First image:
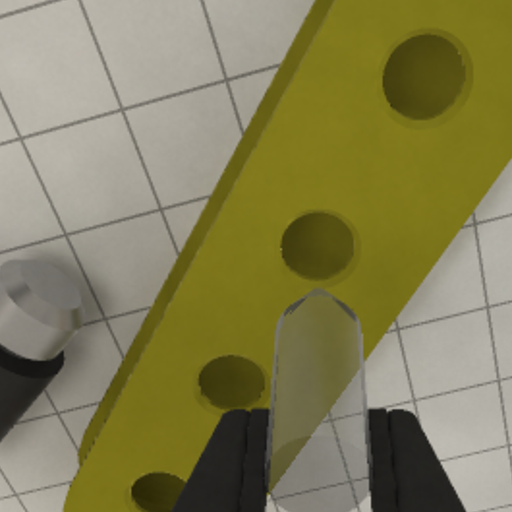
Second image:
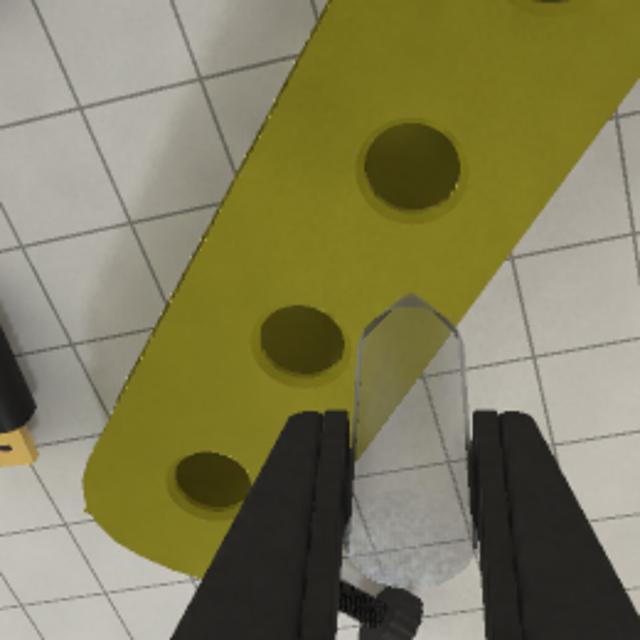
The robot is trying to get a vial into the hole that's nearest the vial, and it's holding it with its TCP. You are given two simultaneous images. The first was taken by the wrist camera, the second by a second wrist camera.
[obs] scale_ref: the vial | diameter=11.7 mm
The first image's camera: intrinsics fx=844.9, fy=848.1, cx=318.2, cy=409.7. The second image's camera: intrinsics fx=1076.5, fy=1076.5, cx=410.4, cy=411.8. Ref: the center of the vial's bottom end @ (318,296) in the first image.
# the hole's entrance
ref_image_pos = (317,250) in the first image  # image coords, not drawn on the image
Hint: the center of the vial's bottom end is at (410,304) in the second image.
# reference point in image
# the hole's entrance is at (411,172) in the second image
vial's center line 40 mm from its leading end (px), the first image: (318,476)
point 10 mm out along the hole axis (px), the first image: (321,277)
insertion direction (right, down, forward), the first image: [-0.06, -0.59, 0.81]
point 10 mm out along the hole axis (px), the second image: (407,205)
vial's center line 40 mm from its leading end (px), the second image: (410,538)
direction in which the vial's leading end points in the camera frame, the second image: [0.00, -0.59, 0.81]
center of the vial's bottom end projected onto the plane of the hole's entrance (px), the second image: (421,207)
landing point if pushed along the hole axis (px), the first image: (310,223)
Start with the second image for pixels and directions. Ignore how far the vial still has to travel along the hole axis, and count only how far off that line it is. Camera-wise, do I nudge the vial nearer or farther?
nearer
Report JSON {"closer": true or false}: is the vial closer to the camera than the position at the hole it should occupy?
{"closer": false}
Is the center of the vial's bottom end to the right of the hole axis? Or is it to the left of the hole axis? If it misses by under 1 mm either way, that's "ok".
right
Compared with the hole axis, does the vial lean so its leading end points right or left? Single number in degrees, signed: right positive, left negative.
-3.2
